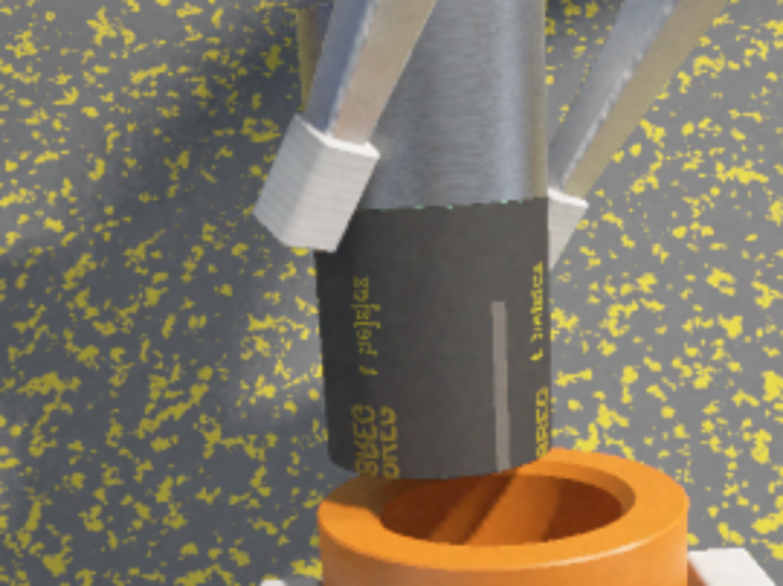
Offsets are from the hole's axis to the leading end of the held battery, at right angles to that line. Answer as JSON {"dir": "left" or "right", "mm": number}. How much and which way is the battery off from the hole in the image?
{"dir": "left", "mm": 8.1}
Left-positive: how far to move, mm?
-8.1 mm
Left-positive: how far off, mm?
8.1 mm
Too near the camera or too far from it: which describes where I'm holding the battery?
Too far from it.
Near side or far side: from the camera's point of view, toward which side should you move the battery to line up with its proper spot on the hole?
Near side
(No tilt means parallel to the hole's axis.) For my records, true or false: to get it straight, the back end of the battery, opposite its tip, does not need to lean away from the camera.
True
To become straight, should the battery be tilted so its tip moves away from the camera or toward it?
It should be tilted so its tip moves away from the camera.
